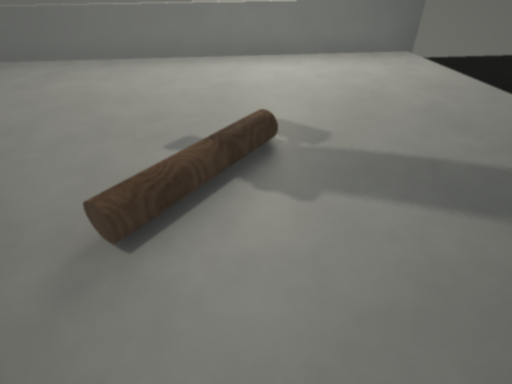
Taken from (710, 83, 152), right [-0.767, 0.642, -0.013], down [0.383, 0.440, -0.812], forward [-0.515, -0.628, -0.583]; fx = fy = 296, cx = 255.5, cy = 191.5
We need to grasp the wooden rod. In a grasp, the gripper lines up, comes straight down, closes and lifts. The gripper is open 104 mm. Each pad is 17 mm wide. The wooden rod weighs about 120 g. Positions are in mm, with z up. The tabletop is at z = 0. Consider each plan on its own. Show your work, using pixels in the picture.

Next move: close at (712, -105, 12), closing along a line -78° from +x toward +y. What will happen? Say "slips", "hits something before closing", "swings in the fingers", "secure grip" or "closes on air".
Open fingertips: (43, 209) and (118, 278)
Their height above the table: 12 mm
Way in: clear.
Between the pads: nothing. They close 7 mm to the side of it.
Answer: closes on air

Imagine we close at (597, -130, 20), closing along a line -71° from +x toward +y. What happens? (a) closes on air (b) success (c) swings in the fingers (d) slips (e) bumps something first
Open fingertips: (160, 146) and (250, 174)
Their height above the table: 20 mm
Way in: clear.
The fingers overlap it by 15 mm from their tips.
Width at the pads: 35 mm
Once gripped, the pads press on it about 15° from head-on.
Weight: about 120 g
Center of mass: (202, 161), 1 mm horizontally from the middle of where it's gripped
The pads can hold that.
Answer: b

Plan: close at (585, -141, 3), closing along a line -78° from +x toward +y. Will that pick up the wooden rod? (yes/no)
Open fingertips: (174, 151) and (249, 184)
Their height above the table: 3 mm
Way in: clear.
The fingers overlap it by 32 mm from their tips.
Width at the pads: 36 mm
Once gripped, the pads press on it head-on.
Weight: about 120 g
Center of mass: (202, 161), 13 mm horizontally from the middle of where it's gripped
The pads can hold that.
Answer: yes

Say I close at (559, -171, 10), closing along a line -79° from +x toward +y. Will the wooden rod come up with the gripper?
Open fingertips: (182, 130) and (250, 156)
Their height above the table: 10 mm
Way in: clear.
The fingers overlap it by 25 mm from their tips.
Width at the pads: 37 mm
Once gripped, the pads press on it about 5° from head-on.
Weight: about 120 g
Center of mass: (202, 161), 44 mm horizontally from the middle of where it's gripped
The pads can hold that.
Answer: Yes.

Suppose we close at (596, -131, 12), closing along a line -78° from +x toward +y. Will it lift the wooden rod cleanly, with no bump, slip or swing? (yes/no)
Open fingertips: (168, 150) and (247, 185)
Their height above the table: 12 mm
Way in: clear.
The fingers overlap it by 23 mm from their tips.
Width at the pads: 35 mm
Once gripped, the pads press on it head-on.
Weight: about 120 g
Center of mass: (202, 161), 1 mm horizontally from the middle of where it's gripped
The pads can hold that.
Answer: yes

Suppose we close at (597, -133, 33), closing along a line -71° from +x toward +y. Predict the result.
Open fingertips: (157, 133) and (248, 160)
Their height above the table: 33 mm
Way in: clear.
The fingers overlap it by 3 mm from their tips.
They meet a corner or a slope.
That's too steep for friction to hold.
Answer: It slips out as the fingers close.
